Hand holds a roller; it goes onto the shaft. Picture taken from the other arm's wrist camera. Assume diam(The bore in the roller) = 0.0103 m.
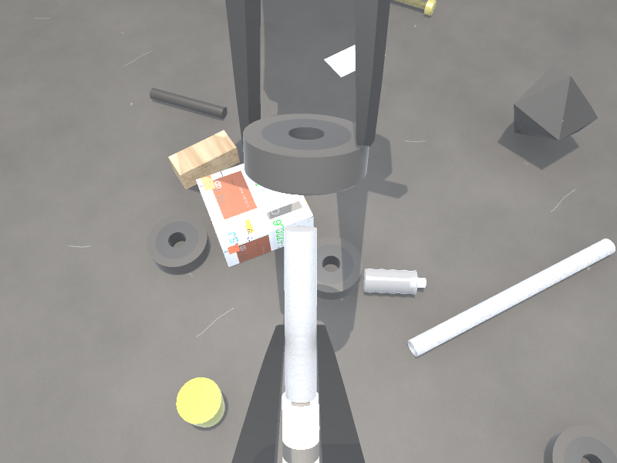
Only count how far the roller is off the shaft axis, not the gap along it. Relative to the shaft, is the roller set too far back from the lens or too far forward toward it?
Too far back from the lens, 6.9 mm.
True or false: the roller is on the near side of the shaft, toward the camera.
False
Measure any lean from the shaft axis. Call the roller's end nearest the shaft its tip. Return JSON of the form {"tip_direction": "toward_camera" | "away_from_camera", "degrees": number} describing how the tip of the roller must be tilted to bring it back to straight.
{"tip_direction": "toward_camera", "degrees": 19.5}
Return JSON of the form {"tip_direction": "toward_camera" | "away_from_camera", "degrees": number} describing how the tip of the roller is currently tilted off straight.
{"tip_direction": "away_from_camera", "degrees": 19.5}
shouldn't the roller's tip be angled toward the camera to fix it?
yes
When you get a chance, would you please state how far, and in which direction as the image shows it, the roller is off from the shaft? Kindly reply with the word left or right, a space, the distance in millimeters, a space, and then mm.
right 1.4 mm
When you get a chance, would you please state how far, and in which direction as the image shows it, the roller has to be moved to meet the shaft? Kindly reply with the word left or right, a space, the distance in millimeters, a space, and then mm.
left 1.4 mm
